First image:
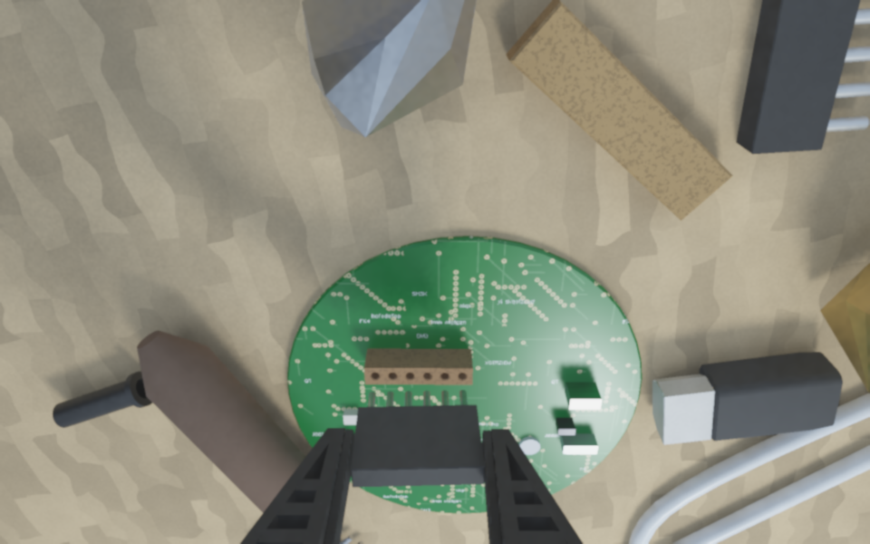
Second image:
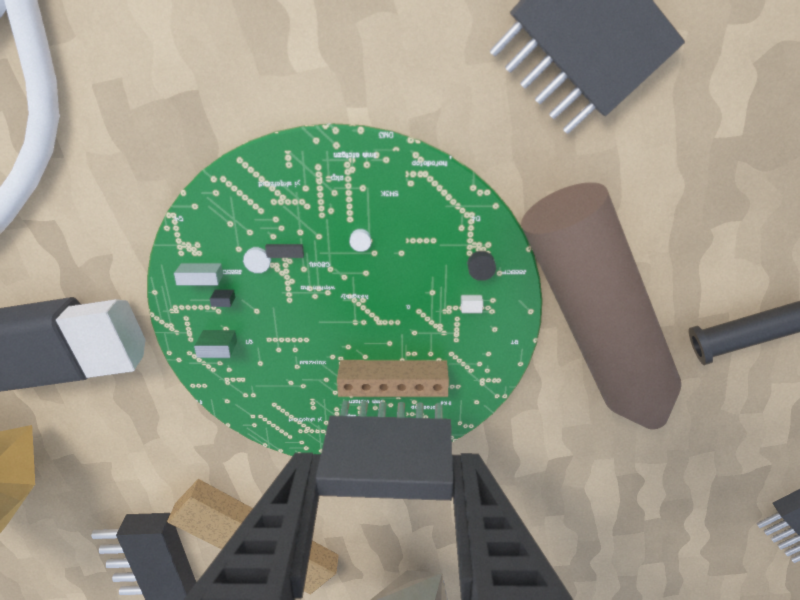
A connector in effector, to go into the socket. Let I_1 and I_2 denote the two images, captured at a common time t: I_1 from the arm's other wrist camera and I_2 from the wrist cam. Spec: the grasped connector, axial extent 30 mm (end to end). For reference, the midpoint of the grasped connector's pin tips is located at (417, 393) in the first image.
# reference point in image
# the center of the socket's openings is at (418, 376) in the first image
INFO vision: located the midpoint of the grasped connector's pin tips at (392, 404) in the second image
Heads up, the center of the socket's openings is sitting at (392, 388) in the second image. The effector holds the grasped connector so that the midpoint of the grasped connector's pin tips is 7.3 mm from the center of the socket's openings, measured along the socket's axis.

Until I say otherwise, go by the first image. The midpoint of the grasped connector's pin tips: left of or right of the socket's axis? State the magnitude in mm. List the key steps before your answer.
Leading end at (417, 393), socket at (418, 376)
Gap along the axis ≈ 7.3 mm
Pushed straight in, it lands at (418, 376)
Its miss has a component of 0.1 px left
Scale that way ≈ 3.44 px/mm
Offset = 0.1 / 3.44 = 0.0 mm
Final answer: 0.0 mm
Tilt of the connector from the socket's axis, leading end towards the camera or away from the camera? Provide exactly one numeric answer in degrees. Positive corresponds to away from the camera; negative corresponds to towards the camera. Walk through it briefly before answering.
Leading end at (417, 393)
30 mm back along its center line: (418, 477)
If it were straight, that would be at (413, 477)
The difference has a component of 0.9 px towards the camera
At about 2.96 px/mm, that's 0.9 / 2.96 = 0.3 mm
Its back end leans asin(0.3 / 30) = 1° that way, so its leading end points away from the camera
Final answer: 1
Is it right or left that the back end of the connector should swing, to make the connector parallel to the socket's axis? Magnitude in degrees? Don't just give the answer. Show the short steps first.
Leading end at (417, 393)
30 mm back along its center line: (418, 477)
If it were straight, that would be at (413, 477)
The difference has a component of 4.6 px right
At about 4.22 px/mm, that's 4.6 / 4.22 = 1.1 mm
Its back end leans asin(1.1 / 30) = 2° that way, so its leading end points left
Final answer: Left, 2°
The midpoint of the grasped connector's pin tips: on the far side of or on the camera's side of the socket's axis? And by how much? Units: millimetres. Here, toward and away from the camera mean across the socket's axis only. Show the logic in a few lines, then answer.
The first image: leading end at (417, 393), socket at (418, 376)
The second image: leading end at (392, 404), socket at (392, 388)
Let g be the gap along the axis, d the offset away from the first image's camera, and s the offset to the right in the first image
s ≈ 0.0 mm
In the first image it looks 4.7 mm out along the axis: 0.63 g + 0.77 d = 4.7
In the second image it looks 4.5 mm out along the axis: 0.62 g - 0.79 d - 0.01 s = 4.5
Solving: g = 7.4 mm, d = 0.1 mm
Final answer: Far side, 0.1 mm
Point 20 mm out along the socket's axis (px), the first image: (416, 425)
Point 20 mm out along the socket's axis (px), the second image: (390, 436)
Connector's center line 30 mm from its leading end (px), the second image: (384, 489)
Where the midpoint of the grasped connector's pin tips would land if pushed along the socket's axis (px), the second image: (392, 387)
